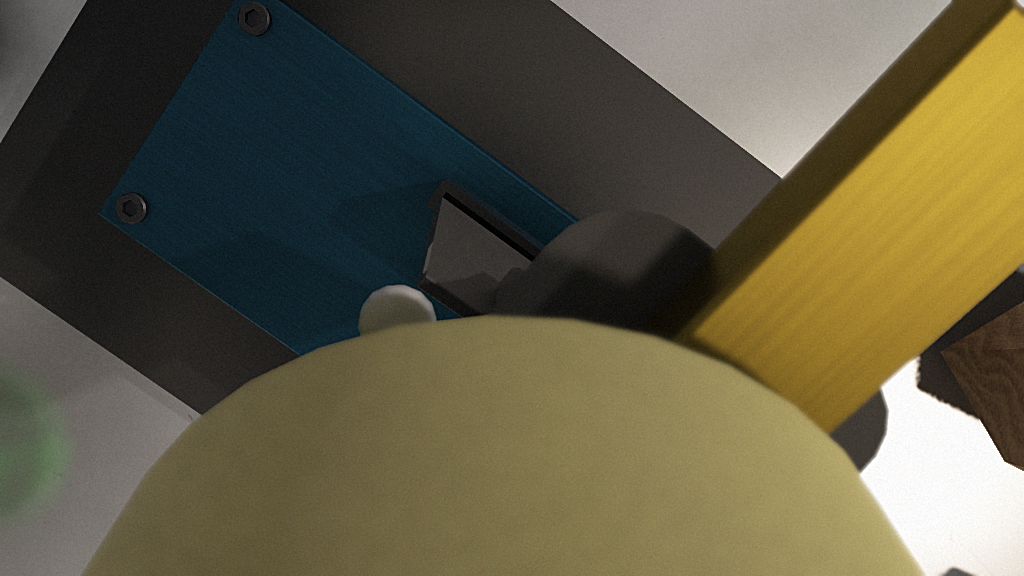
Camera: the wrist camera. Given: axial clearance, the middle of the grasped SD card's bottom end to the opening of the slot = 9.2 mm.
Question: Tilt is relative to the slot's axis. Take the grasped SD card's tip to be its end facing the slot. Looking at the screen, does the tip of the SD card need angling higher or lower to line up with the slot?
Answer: Lower
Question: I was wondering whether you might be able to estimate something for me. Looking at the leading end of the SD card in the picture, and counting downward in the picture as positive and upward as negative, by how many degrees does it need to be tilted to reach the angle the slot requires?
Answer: +15°
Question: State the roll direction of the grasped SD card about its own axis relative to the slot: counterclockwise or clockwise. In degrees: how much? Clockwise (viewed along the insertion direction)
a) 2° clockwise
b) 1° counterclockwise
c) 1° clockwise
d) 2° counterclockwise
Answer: a
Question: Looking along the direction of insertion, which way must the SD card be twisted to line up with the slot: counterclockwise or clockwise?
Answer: counterclockwise
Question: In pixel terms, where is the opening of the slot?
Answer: (497, 238)
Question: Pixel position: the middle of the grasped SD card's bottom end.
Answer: (496, 243)
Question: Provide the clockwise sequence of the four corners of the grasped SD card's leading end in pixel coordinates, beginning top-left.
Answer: (442, 196), (555, 278), (548, 287), (435, 206)
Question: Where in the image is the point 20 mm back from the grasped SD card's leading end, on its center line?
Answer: (495, 293)
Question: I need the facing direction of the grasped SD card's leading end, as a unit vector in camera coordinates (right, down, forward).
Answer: [0.00, -0.42, 0.91]
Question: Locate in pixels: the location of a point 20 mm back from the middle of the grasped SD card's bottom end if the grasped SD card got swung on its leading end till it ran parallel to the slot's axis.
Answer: (492, 259)
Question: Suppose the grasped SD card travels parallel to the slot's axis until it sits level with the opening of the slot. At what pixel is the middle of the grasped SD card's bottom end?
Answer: (498, 237)
